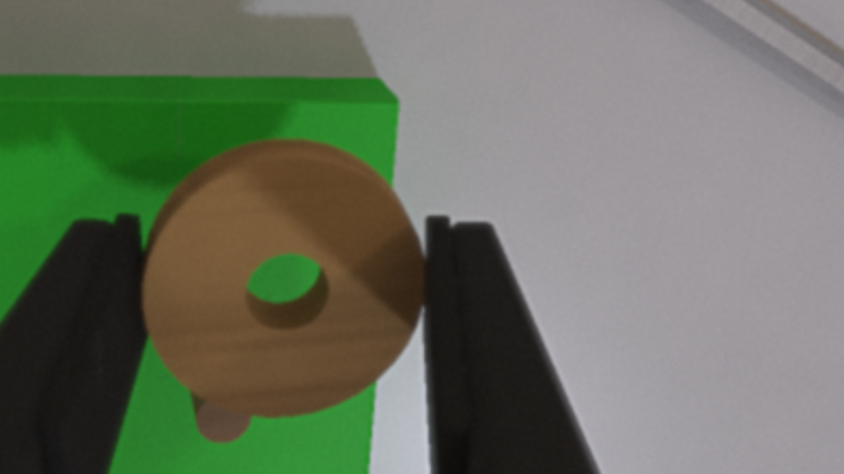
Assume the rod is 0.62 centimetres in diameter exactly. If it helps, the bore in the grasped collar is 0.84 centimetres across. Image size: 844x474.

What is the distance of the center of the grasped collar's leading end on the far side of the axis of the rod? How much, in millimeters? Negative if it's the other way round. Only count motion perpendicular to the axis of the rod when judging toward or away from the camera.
-18

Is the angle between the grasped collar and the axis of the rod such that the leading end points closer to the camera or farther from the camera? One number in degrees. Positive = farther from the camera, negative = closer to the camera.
-0.7
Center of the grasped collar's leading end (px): (280, 266)
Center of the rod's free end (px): (224, 418)
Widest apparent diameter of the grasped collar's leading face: 274 px
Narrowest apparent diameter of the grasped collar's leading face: 245 px
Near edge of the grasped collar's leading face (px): (244, 143)
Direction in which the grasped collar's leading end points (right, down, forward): [-0.17, -0.29, 0.94]
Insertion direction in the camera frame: [-0.22, -0.26, 0.94]
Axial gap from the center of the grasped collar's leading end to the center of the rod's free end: 5 mm
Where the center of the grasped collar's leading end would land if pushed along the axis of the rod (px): (272, 246)
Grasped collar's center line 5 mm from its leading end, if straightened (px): (288, 286)
